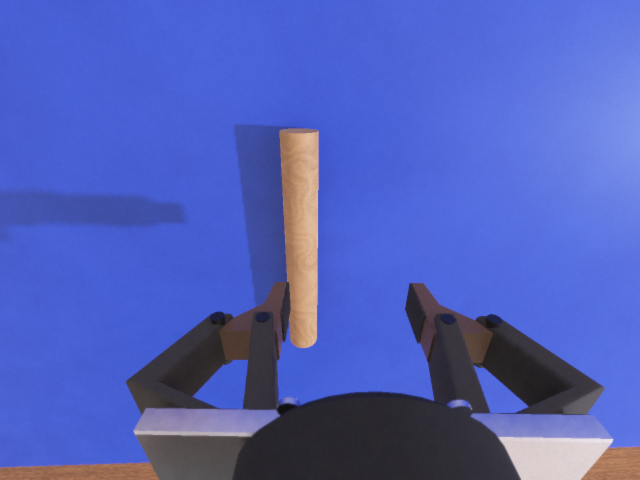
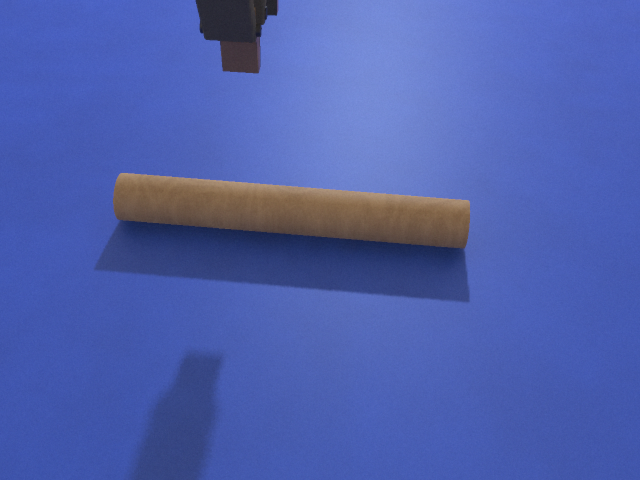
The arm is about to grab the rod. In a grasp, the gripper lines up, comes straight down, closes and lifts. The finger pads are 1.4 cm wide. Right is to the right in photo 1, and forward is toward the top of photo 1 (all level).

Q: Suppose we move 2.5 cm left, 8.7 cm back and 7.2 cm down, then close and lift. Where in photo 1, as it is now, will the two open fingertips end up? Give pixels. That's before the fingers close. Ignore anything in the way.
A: (273, 324) and (335, 325)

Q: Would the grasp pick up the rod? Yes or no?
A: Yes

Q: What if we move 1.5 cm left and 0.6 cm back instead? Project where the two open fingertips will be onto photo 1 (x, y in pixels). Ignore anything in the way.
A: (254, 306) and (368, 307)

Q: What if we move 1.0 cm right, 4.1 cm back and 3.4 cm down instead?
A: (316, 314) and (399, 314)
